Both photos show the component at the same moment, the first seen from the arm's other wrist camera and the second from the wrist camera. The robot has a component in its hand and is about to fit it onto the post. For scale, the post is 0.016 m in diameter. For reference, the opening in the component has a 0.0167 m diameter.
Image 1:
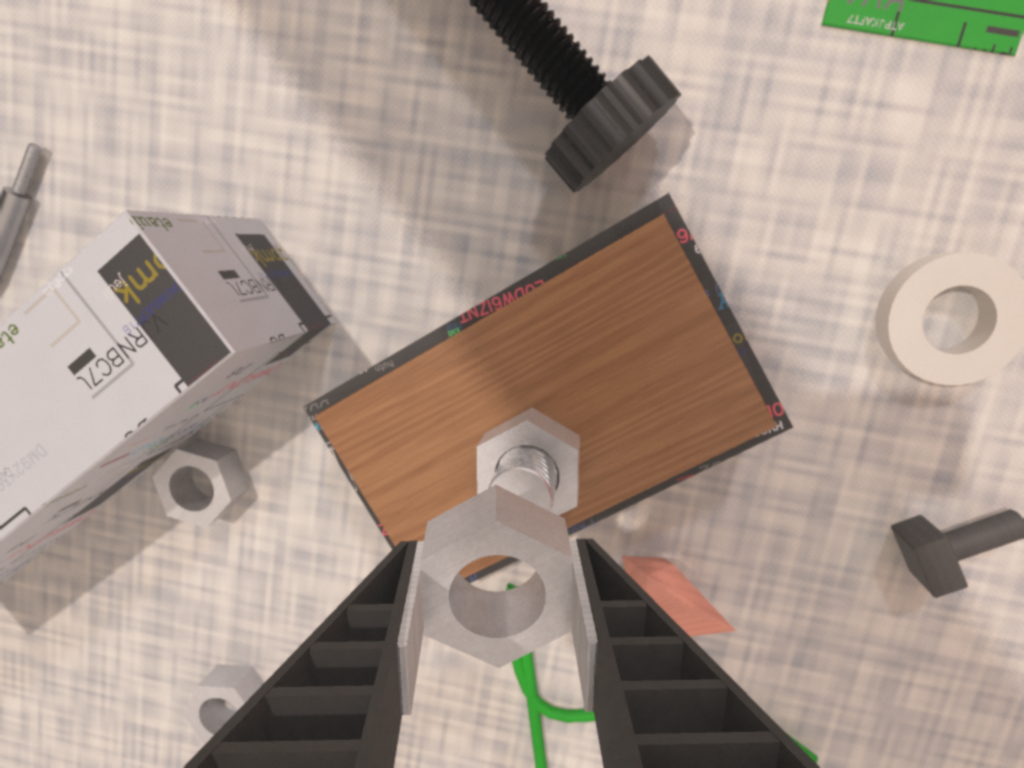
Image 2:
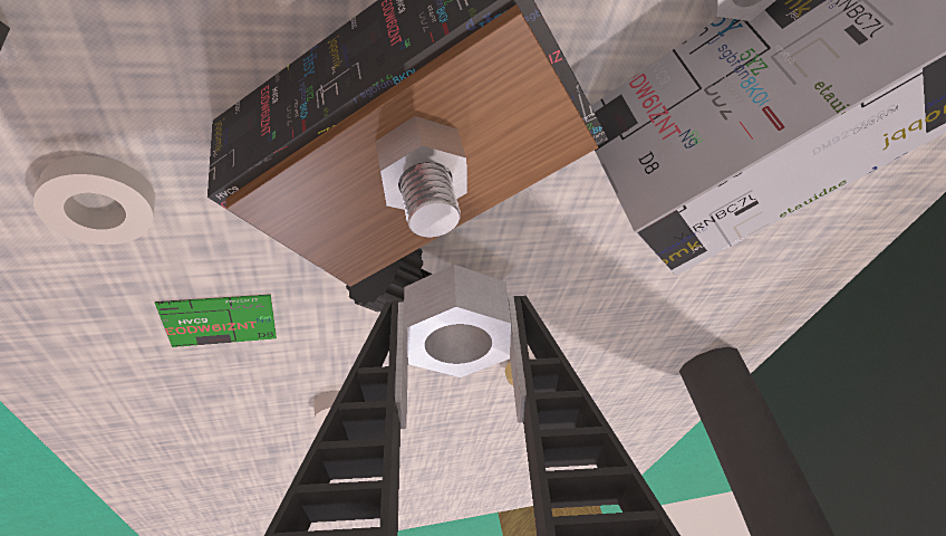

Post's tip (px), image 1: (519, 499)
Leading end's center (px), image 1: (497, 553)
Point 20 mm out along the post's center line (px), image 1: (507, 535)
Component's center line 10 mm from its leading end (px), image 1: (497, 585)
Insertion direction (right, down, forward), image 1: [0.13, -0.20, 0.97]
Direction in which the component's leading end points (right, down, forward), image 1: [-0.02, -0.31, 0.95]
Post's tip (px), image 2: (434, 220)
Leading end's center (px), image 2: (456, 302)
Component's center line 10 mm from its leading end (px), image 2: (457, 332)
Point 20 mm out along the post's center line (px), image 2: (447, 275)
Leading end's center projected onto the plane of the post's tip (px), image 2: (437, 220)
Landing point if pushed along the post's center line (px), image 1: (516, 498)
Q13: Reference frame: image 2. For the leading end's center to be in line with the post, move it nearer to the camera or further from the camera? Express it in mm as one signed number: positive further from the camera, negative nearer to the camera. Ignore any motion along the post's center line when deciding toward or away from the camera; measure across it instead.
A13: 0
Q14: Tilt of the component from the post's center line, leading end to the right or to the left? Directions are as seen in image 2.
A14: Right
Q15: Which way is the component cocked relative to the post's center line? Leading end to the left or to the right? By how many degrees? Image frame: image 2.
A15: Right, 8.3°
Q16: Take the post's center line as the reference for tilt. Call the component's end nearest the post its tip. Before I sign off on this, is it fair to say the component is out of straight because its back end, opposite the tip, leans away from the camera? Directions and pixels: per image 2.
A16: No
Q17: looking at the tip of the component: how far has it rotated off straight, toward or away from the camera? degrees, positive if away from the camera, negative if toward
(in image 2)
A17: +7.2°
